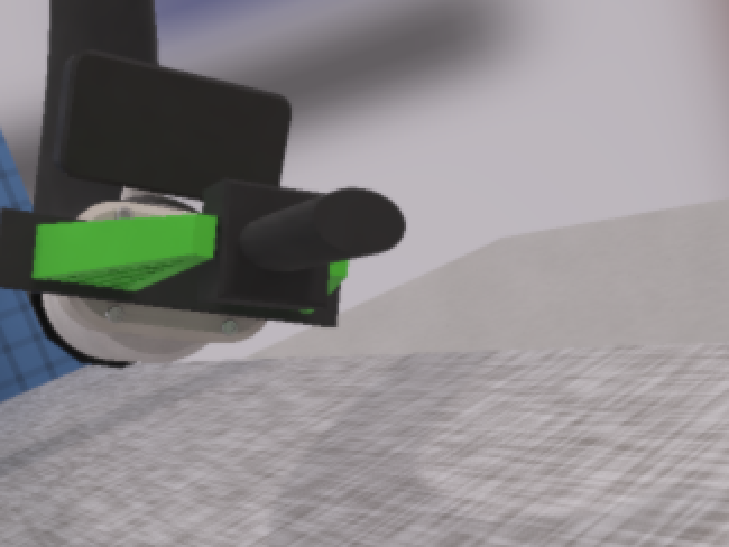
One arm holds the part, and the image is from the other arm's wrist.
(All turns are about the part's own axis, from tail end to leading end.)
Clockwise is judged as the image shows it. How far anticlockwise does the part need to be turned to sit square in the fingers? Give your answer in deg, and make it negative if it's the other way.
-2
